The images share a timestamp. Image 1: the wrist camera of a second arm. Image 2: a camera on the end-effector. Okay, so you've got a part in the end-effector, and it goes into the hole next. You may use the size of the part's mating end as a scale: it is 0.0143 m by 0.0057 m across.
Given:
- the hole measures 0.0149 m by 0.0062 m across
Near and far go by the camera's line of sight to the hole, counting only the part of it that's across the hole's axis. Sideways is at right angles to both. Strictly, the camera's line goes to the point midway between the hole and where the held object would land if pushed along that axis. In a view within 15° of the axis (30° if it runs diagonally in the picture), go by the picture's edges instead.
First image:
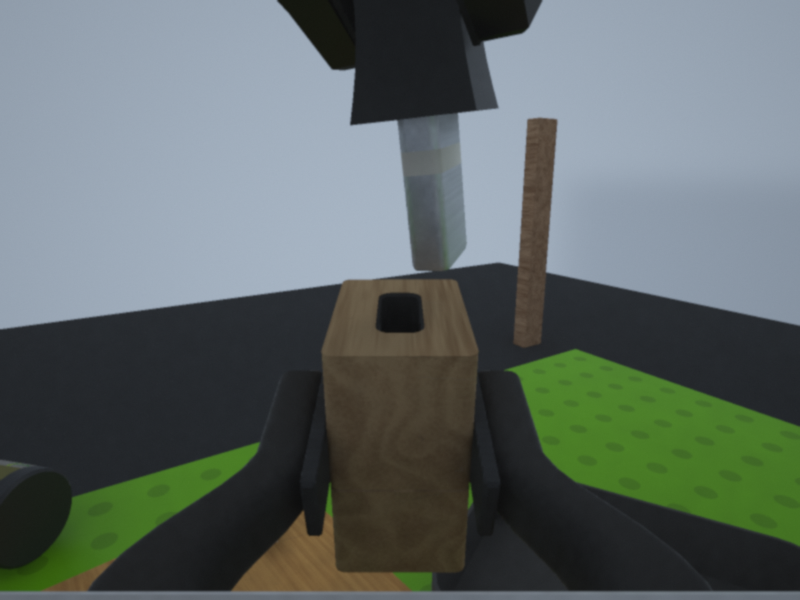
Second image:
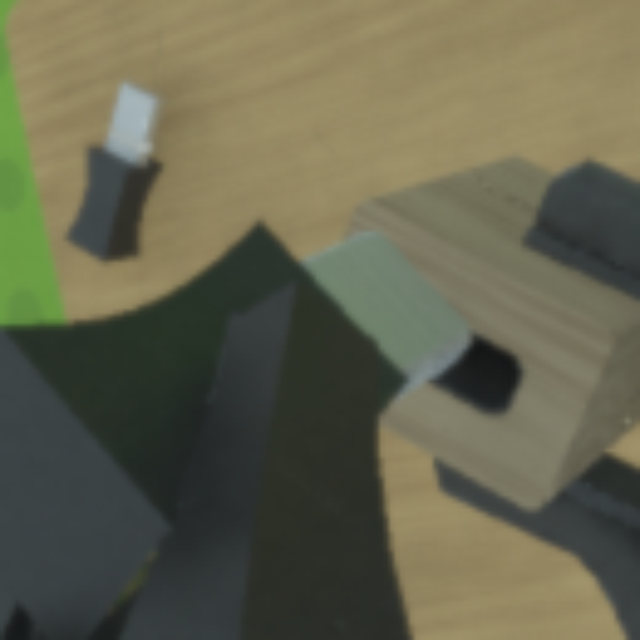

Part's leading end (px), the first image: (441, 258)
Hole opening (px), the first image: (399, 310)
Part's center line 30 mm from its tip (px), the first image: (423, 45)
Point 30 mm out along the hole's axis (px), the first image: (399, 104)
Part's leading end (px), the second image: (409, 298)
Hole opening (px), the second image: (447, 355)
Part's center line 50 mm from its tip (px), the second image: (45, 492)
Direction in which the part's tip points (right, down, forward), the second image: [0.36, -0.24, 0.90]
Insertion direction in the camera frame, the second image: [0.28, -0.16, 0.95]
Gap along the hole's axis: 0.0076 m
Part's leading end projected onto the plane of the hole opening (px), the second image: (443, 282)
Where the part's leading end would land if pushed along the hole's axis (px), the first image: (440, 303)
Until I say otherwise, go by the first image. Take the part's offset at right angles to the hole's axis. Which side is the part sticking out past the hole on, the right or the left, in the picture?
right
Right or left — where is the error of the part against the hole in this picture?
Right
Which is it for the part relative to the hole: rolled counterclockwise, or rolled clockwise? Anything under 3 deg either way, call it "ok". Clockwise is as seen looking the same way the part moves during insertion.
Clockwise
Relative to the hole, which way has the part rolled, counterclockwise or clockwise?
Clockwise
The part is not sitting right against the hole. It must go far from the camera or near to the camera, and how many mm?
Near to the camera, by 3.4 mm.
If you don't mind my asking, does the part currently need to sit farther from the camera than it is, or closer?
closer
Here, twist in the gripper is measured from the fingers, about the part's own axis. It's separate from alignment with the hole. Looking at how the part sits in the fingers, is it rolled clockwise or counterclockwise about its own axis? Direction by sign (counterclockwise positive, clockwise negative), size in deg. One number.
17
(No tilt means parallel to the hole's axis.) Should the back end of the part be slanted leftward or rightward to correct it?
It should be slanted rightward.
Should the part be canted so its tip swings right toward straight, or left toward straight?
Left
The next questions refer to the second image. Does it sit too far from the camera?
No.
